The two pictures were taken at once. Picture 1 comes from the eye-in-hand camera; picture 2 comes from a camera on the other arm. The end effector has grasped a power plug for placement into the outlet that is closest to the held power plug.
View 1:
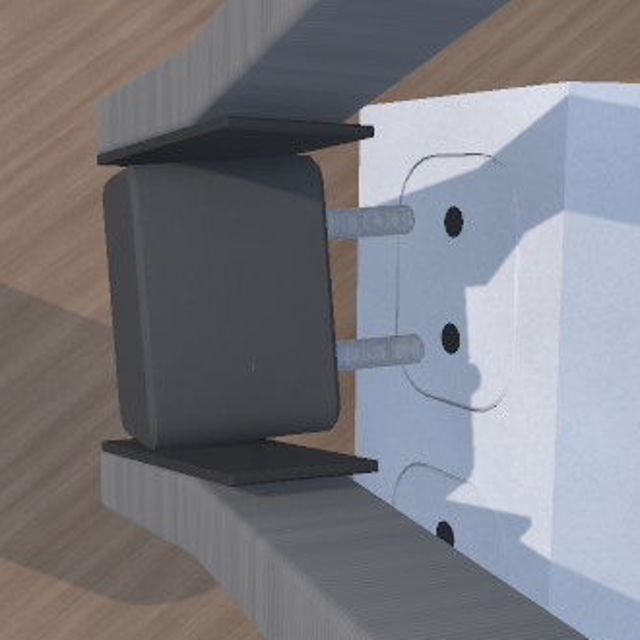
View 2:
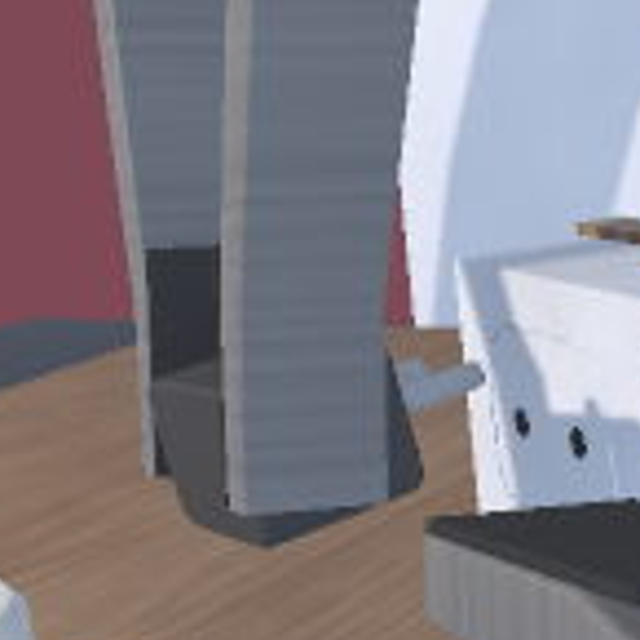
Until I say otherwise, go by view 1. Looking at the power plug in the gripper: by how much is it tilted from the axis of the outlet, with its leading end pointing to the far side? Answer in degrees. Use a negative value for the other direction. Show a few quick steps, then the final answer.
Leading end at x=414, y=283
30 mm back along its center line: x=216, y=300
If it were straight, that would be at x=226, y=292
The difference has a component of 12.3 px to the far side
At about 2.86 px/mm, that's 12.3 / 2.86 = 4.3 mm
Its tail end leans asin(4.3 / 30) = 8° that way, so its leading end points to the near side
Answer: -8
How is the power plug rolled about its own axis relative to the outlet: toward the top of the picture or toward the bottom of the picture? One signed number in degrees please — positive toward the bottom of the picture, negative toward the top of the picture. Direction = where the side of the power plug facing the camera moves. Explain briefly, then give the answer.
Across its leading end, its midline runs from x=408, y=204 to x=420, y=362
Matched to the outlet, that would run from x=412, y=204 to x=416, y=361
So it's rolled about 6° toward the top of the picture
Answer: -6
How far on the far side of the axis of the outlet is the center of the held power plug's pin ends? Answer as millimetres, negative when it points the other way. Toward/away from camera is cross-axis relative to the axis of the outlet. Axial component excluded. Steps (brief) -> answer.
View 1: leading end at x=414, y=283, outlet at x=452, y=280
View 2: leading end at x=451, y=370, outlet at x=549, y=432
Let g be the gap along the axis, d the offset away from view 1's camera, and s the offset downward in view 1
s ≈ 0.2 mm
In view 1 it looks 5.3 mm out along the axis: 0.82 g + 0.57 d = 5.3
In view 2 it looks -12.8 mm across the axis (down is positive): 0.99 d + 0.16 s = -12.8
Solving: g = 15.5 mm, d = -13.0 mm
Answer: -13.0
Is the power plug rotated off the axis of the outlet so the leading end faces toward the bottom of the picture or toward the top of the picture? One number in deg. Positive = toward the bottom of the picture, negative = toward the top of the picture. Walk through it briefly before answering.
Leading end at x=414, y=283
30 mm back along its center line: x=216, y=300
If it were straight, that would be at x=226, y=292
The difference has a component of 7.9 px toward the bottom of the picture
At about 7.18 px/mm, that's 7.9 / 7.18 = 1.1 mm
Its tail end leans asin(1.1 / 30) = 2° that way, so its leading end points toward the top of the picture
Answer: -2
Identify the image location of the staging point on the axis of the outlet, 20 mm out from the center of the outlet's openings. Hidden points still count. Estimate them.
x=343, y=285
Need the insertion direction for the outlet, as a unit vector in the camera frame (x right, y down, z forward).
[0.94, -0.05, 0.33]
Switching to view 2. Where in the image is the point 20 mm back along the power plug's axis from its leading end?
x=339, y=412
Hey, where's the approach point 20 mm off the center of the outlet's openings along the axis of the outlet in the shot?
x=437, y=457
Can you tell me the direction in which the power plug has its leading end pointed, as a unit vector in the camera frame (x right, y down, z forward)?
[0.84, -0.29, 0.46]
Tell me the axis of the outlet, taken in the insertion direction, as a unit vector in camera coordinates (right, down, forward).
[0.89, -0.15, 0.44]
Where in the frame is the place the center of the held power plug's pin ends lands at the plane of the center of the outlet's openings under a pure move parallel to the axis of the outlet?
x=538, y=353
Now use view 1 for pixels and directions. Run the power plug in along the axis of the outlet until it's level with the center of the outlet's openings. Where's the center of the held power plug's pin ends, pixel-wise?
x=503, y=279
